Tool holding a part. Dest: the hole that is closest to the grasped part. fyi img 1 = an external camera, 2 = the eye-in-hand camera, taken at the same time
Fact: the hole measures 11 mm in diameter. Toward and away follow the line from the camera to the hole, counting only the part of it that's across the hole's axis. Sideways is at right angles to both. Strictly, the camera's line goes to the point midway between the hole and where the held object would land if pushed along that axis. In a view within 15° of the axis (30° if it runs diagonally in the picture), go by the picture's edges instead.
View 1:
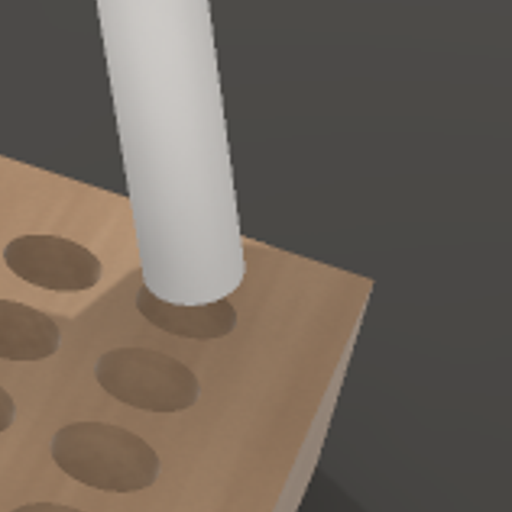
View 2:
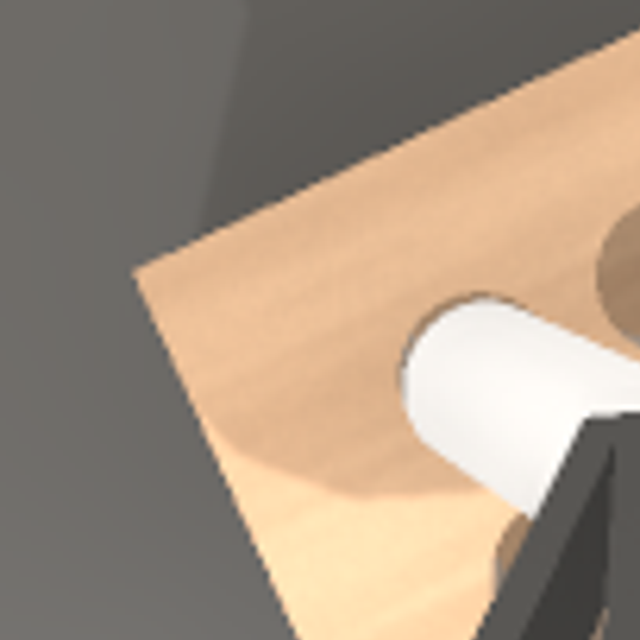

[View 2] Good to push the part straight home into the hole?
Not yet. Swing the part's tail end 20 deg left and 7 deg up in the image, pivoting on its leading end. Then push it straight in.
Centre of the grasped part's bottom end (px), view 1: [194, 274]
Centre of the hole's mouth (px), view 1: [186, 308]
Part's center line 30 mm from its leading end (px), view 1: [161, 60]
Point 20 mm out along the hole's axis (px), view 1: [227, 155]
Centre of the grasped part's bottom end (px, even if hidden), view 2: [477, 379]
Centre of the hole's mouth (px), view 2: [478, 372]
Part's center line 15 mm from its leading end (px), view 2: [559, 426]
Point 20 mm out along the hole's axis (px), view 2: [477, 396]
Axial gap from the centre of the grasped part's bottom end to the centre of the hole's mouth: 4.4 mm
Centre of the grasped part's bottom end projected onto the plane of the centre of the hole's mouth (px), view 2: [477, 374]
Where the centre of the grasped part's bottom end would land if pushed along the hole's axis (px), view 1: [185, 307]
